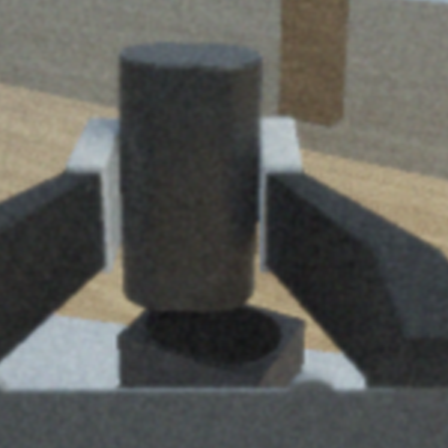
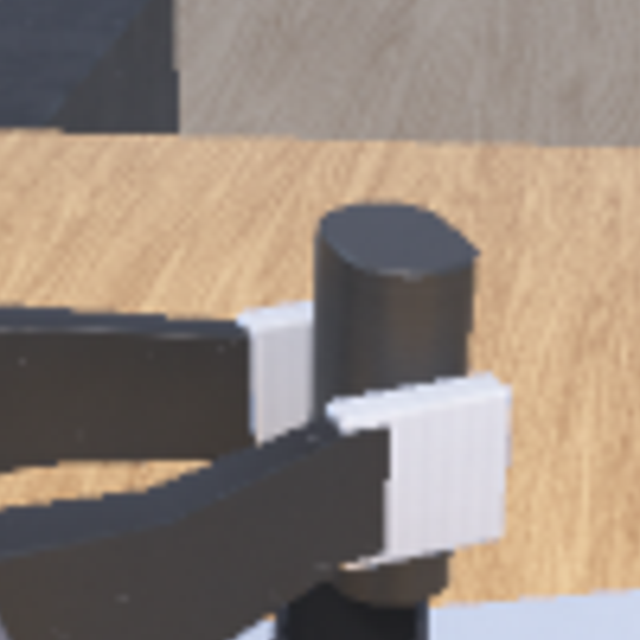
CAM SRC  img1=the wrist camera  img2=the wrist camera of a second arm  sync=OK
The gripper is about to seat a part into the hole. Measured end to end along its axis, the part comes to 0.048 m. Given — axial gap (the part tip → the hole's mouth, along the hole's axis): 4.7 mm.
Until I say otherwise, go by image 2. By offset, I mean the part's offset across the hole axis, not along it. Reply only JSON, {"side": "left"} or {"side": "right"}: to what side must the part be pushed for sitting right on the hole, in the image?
{"side": "left"}
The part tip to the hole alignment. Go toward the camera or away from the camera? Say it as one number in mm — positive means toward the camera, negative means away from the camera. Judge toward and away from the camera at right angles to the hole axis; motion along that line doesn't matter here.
7
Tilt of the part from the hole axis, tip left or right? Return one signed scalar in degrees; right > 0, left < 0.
-2
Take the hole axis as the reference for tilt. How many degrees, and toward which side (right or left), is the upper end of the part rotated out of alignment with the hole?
2° to the right
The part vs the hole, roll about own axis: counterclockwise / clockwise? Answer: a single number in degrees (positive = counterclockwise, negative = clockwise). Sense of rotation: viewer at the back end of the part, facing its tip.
26
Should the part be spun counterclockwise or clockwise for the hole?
Clockwise
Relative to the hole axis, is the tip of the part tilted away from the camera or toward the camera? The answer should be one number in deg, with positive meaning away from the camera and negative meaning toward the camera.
1
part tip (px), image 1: (188,289)
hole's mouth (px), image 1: (212,327)
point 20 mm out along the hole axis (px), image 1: (212,235)
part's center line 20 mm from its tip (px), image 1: (189,197)
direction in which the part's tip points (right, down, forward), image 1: [-0.03, 0.95, 0.32]
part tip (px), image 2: (376,563)
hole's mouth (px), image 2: (351,615)
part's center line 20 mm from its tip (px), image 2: (384,435)
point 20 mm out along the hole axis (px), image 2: (353,488)
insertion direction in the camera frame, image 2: [0.05, 0.81, 0.59]
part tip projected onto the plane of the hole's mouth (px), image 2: (375,591)
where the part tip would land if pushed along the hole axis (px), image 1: (188,309)
